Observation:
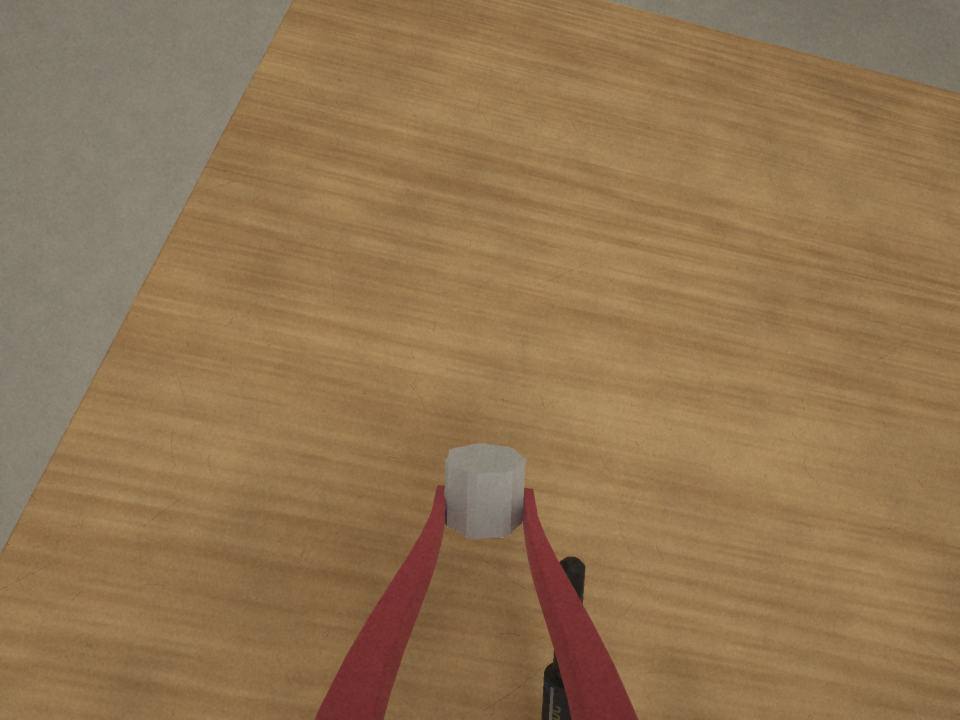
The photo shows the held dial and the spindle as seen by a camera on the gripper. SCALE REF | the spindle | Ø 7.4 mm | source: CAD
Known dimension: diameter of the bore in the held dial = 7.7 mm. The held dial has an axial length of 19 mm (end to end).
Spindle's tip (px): (572, 560)
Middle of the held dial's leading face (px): (483, 519)
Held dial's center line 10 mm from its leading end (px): (484, 486)
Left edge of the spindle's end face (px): (564, 559)
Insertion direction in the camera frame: [-0.02, 0.98, 0.21]
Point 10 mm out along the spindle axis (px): (574, 527)
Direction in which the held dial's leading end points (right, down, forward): [-0.02, 0.98, 0.21]
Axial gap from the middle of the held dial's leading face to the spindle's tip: 0.0100 m
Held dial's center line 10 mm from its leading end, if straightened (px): (484, 486)
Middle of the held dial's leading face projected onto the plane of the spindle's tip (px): (482, 552)
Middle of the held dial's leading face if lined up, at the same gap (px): (574, 527)
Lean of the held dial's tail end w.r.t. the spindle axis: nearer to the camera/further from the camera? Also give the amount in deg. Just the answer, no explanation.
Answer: 0°
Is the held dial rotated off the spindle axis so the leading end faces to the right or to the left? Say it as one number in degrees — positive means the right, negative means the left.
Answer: 0
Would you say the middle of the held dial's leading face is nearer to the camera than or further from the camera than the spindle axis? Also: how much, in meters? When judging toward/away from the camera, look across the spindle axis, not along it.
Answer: 0.0005 m further
